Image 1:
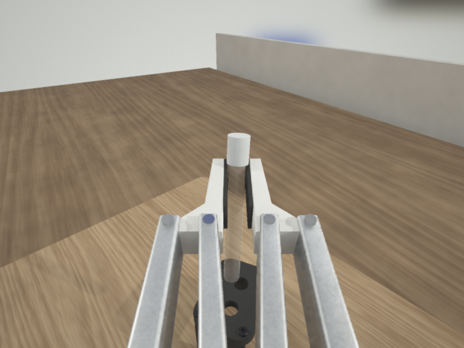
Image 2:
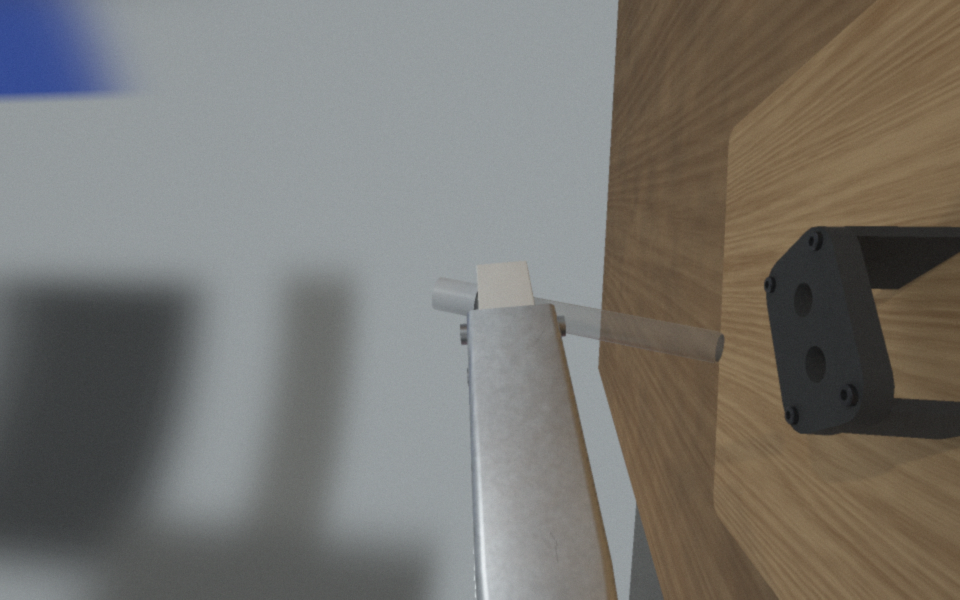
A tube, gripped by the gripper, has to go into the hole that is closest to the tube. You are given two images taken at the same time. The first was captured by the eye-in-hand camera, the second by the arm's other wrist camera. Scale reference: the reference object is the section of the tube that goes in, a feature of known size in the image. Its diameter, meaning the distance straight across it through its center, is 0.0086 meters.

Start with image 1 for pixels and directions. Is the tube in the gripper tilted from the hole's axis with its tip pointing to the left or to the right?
left

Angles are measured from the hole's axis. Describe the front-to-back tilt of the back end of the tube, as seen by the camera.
Leaning away from the camera

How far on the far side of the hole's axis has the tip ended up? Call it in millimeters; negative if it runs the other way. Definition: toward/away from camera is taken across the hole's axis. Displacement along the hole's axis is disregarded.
3.8

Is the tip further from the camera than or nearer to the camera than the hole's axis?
further
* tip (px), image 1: (231, 277)
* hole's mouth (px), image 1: (230, 307)
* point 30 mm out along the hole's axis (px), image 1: (230, 274)
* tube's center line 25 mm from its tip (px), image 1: (233, 239)
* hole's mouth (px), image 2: (815, 364)
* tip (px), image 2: (719, 347)
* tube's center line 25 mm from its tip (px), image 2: (624, 329)
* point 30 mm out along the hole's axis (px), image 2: (692, 358)
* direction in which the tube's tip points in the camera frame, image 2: [0.95, 0.18, -0.24]
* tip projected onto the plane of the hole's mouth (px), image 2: (810, 352)
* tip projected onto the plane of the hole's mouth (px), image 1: (231, 302)
